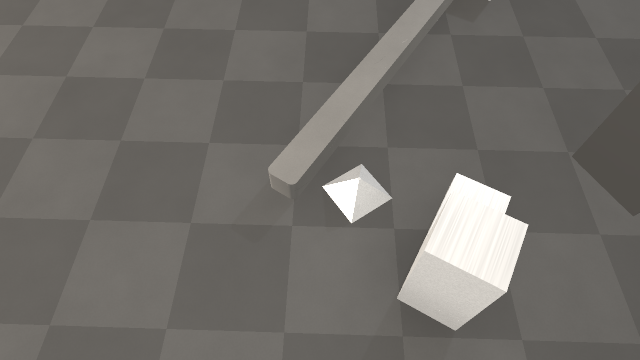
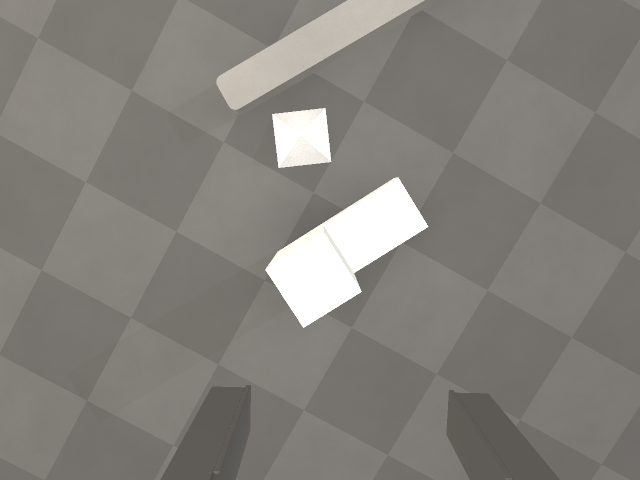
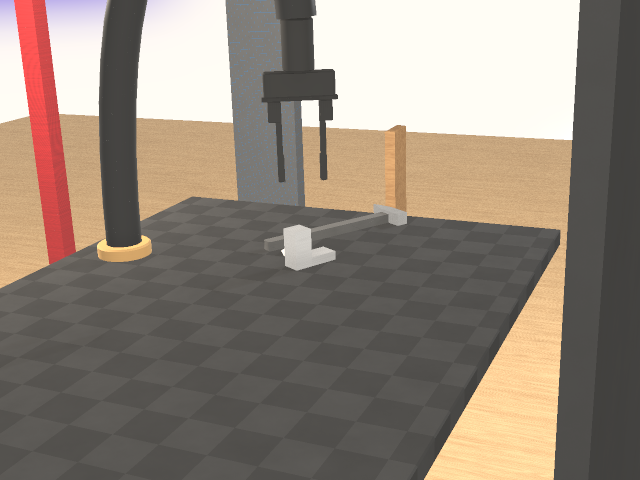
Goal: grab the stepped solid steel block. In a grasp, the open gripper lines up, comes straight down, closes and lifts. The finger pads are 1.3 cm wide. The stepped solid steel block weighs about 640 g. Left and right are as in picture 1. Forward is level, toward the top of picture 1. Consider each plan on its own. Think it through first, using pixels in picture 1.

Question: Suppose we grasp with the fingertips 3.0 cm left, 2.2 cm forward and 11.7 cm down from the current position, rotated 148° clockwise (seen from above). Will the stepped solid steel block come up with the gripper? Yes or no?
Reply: Open fingertips: (400, 298) and (447, 207)
Their height above the table: 2.8 cm
Way in: clear.
The fingers overlap it by 3.4 cm from their tips.
Width at the pads: 3.0 cm
Once gripped, the pads press on it head-on.
Weight: about 640 g
Center of mass: (457, 253), 1.7 cm horizontally from the middle of where it's gripped
The pads can hold that.
Answer: Yes

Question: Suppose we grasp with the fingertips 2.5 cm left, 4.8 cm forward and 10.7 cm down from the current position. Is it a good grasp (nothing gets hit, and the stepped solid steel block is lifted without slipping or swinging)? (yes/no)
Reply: Open fingertips: (384, 214) and (476, 172)
Their height above the table: 3.8 cm
Way in: clear.
Between the pads: nothing. They close 0.6 cm to the side of it.
Answer: no

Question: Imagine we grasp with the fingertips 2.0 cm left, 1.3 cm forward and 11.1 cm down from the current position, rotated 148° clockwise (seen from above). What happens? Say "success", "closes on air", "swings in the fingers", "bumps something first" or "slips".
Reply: Open fingertips: (430, 316) and (475, 218)
Their height above the table: 3.4 cm
Way in: clear.
The fingers overlap it by 2.8 cm from their tips.
Width at the pads: 3.0 cm
Once gripped, the pads press on it head-on.
Weight: about 640 g
Center of mass: (457, 253), 1.1 cm horizontally from the middle of where it's gripped
The pads can hold that.
Answer: success

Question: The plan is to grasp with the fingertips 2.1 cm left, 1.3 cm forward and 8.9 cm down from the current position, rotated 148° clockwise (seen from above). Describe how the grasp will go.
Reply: Open fingertips: (440, 302) and (489, 195)
Their height above the table: 5.6 cm
Way in: clear.
The fingers overlap it by 0.7 cm from their tips.
Width at the pads: 3.0 cm
Once gripped, the pads press on it head-on.
Weight: about 640 g
Center of mass: (457, 253), 1.1 cm horizontally from the middle of where it's gripped
The pads can hold that.
Answer: It's held firmly, and lifts cleanly.

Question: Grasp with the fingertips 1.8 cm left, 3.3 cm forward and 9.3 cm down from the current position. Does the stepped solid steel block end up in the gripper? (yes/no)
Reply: Open fingertips: (409, 230) and (511, 182)
Their height above the table: 5.2 cm
Way in: clear.
The fingers overlap it by 1.0 cm from their tips.
They meet a corner or a slope.
That's too steep for friction to hold.
Answer: no
